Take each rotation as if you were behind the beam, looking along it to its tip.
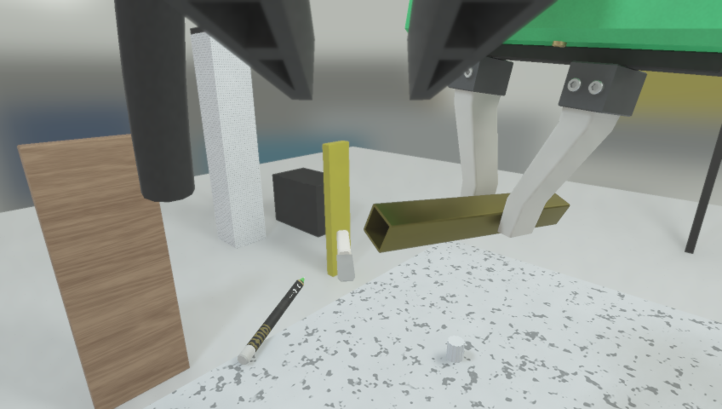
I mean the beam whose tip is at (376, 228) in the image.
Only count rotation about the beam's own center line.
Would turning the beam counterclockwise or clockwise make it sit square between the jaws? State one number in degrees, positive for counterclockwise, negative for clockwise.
-17.3
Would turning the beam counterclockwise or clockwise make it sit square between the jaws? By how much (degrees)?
Clockwise, 17.3 degrees
